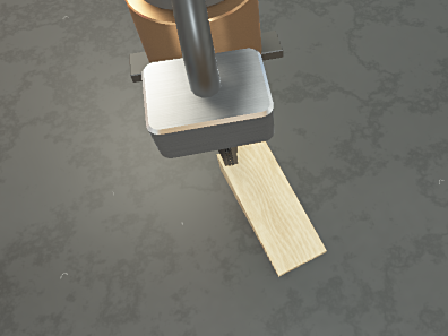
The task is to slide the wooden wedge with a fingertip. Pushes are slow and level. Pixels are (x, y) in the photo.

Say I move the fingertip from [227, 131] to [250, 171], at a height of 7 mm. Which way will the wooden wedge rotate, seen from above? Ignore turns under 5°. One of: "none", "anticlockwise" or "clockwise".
none
